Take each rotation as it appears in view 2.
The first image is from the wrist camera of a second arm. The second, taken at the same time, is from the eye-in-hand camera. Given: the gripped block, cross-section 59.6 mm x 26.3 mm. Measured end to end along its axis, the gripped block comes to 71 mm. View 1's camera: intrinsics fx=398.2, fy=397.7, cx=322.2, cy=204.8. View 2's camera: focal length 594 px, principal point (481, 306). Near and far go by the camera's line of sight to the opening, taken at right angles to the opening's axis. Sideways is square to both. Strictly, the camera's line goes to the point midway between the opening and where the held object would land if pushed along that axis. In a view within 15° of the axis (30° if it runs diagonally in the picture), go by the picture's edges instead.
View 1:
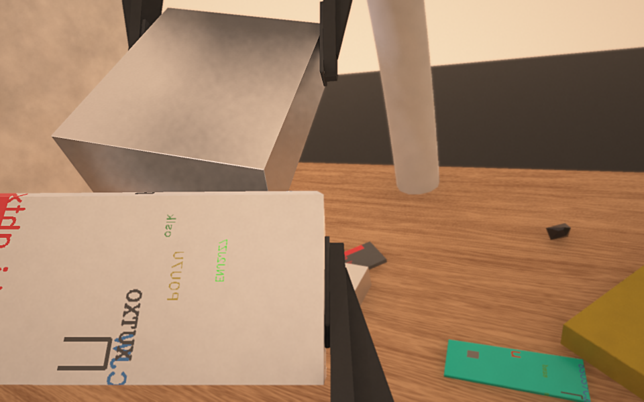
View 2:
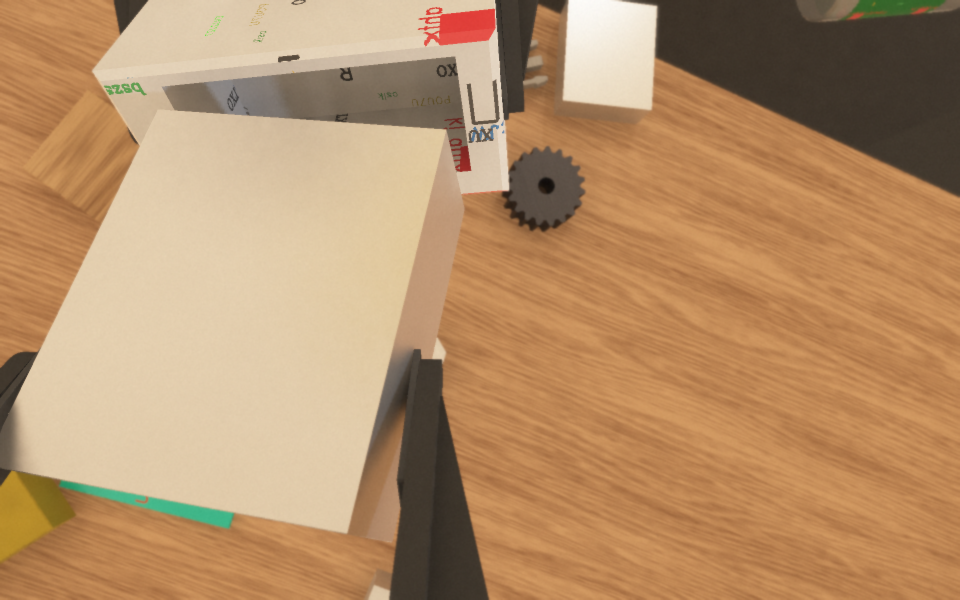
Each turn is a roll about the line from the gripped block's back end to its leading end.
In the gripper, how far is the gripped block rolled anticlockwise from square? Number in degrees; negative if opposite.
7
